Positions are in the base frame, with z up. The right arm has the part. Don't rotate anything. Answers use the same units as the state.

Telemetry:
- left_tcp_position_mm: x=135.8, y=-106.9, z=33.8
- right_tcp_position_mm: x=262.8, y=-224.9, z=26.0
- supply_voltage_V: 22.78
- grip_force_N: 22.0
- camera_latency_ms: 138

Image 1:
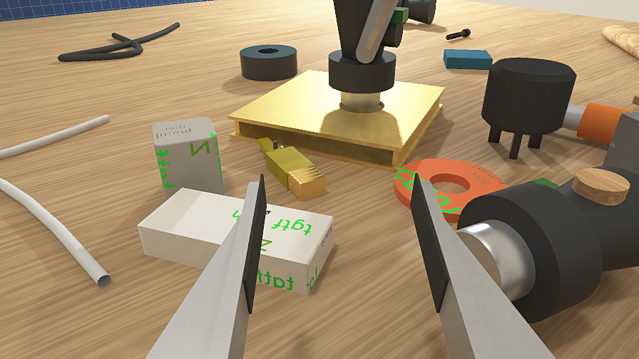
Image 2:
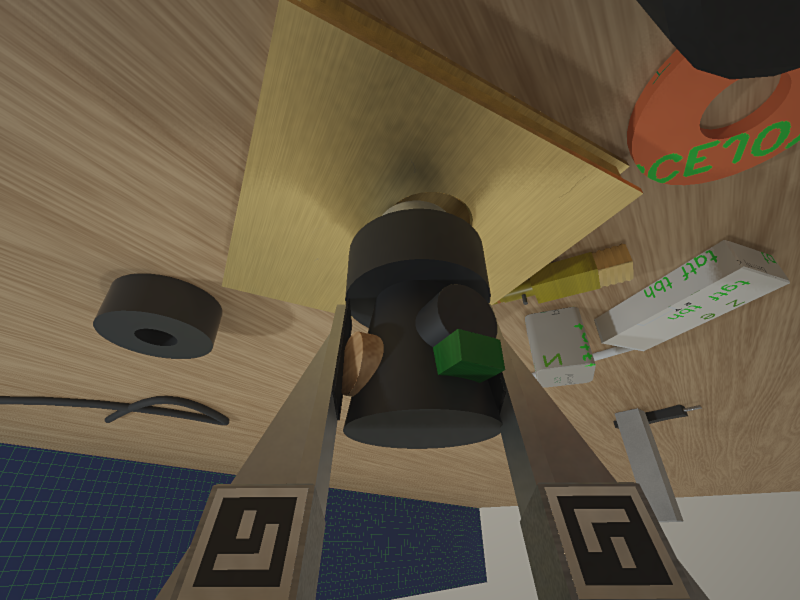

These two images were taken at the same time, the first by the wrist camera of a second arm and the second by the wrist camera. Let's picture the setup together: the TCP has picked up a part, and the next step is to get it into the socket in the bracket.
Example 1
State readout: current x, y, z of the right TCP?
x=262.8, y=-224.9, z=26.0
